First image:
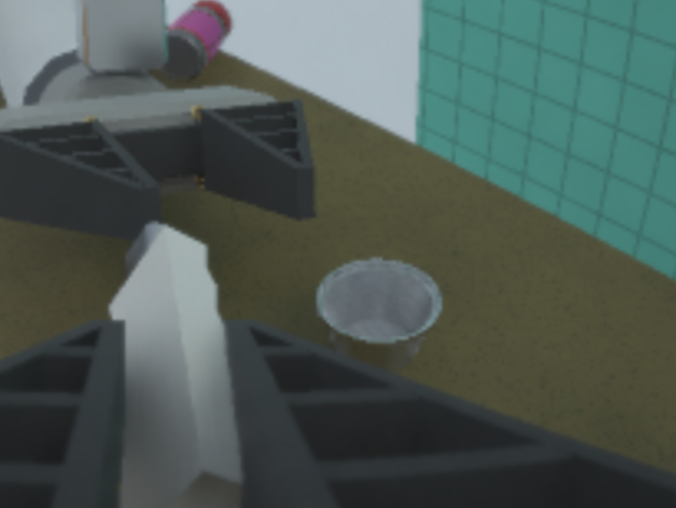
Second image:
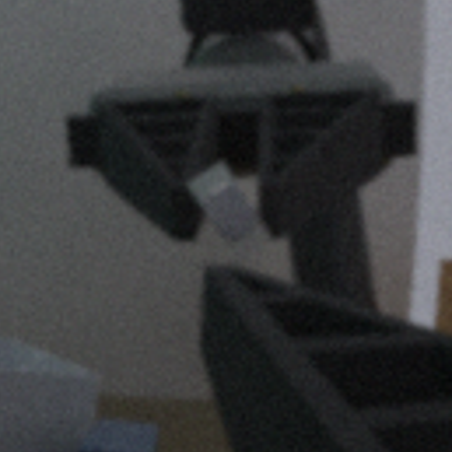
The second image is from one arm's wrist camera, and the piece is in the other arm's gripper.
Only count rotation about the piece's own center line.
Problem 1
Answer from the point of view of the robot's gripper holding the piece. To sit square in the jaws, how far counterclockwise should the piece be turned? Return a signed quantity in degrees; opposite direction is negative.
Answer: 31

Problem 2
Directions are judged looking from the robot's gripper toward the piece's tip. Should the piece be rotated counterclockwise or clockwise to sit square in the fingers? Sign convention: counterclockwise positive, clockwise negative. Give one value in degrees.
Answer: 31

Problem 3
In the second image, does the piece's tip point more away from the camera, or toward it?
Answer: Toward

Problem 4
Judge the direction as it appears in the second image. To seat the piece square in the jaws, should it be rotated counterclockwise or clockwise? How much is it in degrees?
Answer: 31 degrees clockwise
